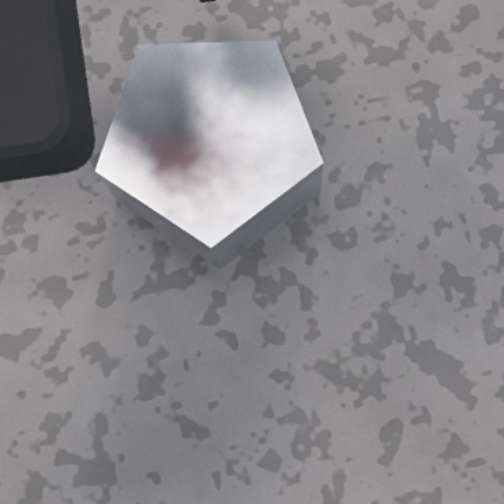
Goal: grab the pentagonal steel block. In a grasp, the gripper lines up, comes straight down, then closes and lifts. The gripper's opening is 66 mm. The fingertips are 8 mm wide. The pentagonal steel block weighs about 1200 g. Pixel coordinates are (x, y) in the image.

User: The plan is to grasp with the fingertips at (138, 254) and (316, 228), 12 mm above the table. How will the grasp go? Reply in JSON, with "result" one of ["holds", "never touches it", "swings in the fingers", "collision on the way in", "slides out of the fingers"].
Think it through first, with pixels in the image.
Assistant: Way in: clear.
The fingers overlap it by 26 mm from their tips.
They meet a corner or a slope.
That's too steep for friction to hold.
Answer: {"result": "slides out of the fingers"}
